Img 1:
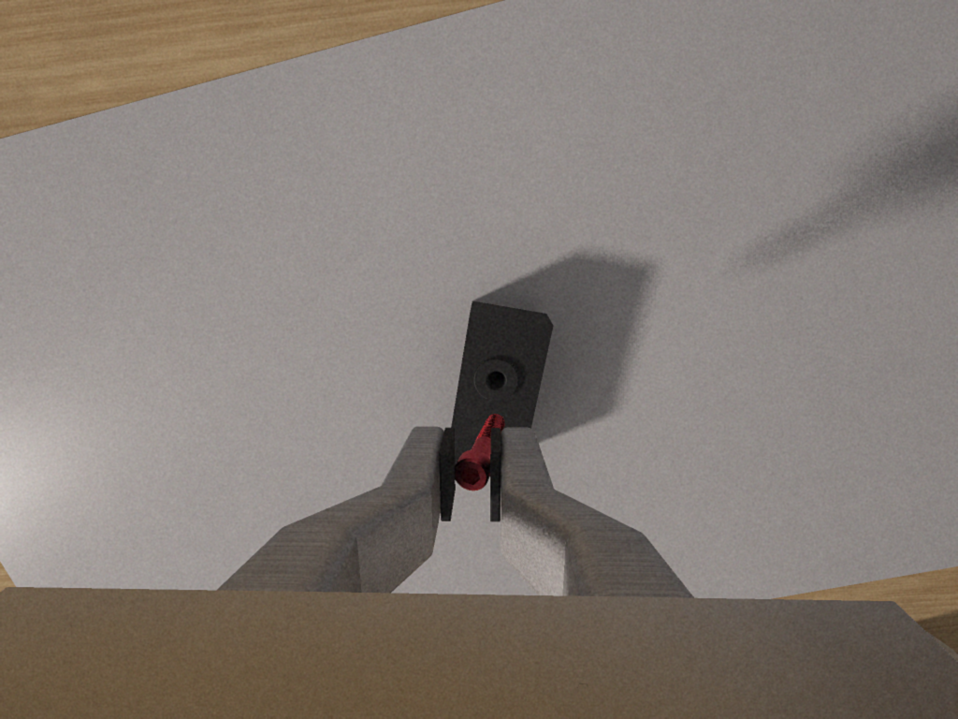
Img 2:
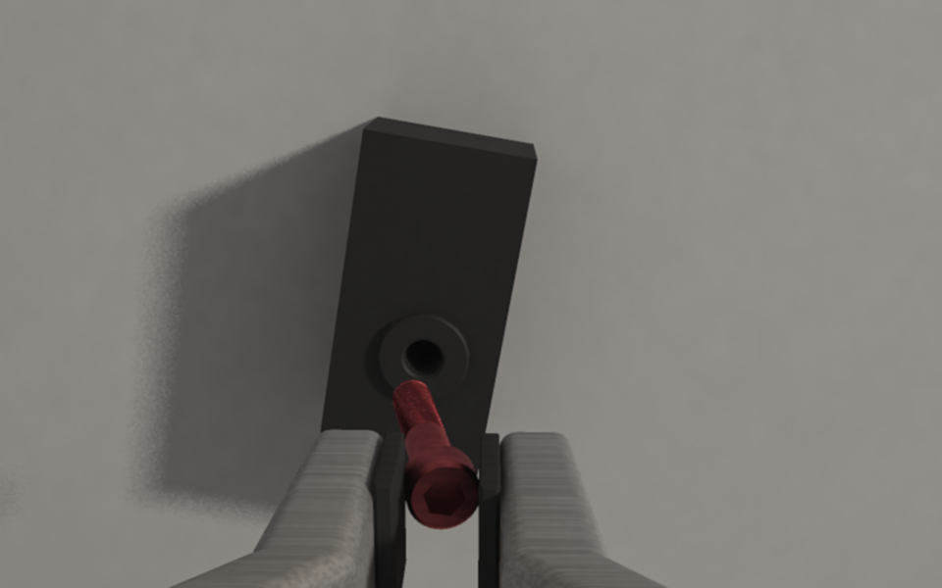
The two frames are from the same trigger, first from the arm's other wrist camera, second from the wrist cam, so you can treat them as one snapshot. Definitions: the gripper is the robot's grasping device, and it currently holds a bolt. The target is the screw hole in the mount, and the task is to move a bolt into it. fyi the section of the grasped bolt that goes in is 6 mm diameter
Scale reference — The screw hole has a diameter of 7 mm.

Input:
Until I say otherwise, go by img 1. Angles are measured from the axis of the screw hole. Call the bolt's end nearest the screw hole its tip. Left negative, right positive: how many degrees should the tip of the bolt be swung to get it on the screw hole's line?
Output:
-11.7°
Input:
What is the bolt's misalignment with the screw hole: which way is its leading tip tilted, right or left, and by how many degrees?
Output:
Right, 11.7 degrees
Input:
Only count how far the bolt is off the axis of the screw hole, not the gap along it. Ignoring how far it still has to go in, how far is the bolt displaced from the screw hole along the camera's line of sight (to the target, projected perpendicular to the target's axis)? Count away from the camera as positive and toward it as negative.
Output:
+4 mm
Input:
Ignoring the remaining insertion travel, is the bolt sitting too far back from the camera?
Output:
Yes.
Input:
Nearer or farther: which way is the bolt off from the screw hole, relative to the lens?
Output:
Farther
